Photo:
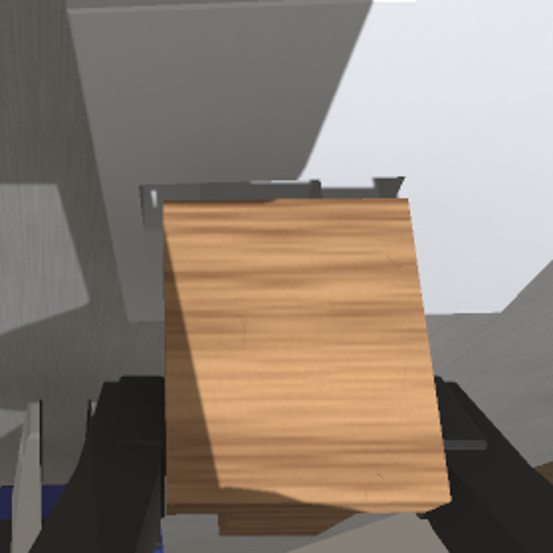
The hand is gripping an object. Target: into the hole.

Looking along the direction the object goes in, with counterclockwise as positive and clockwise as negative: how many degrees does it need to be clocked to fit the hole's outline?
2.2°

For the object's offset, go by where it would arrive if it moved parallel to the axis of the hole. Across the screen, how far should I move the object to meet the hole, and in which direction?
1.6 mm to the left

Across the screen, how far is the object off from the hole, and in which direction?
1.6 mm to the right

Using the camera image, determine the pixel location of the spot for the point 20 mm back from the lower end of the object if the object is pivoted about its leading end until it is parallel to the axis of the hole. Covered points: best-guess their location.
(275, 361)

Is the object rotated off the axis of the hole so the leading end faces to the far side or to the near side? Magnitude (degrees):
Near side, 0.8°

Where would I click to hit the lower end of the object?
(268, 260)

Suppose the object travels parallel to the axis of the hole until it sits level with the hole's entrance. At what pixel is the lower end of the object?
(267, 249)

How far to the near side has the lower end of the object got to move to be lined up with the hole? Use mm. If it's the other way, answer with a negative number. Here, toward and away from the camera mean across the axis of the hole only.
-0.1

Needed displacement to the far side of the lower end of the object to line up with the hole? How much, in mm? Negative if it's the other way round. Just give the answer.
0.1

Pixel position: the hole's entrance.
(258, 250)

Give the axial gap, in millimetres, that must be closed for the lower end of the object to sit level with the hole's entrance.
2.3 mm

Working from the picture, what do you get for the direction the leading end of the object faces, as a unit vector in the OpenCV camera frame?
[-0.01, -0.95, 0.32]
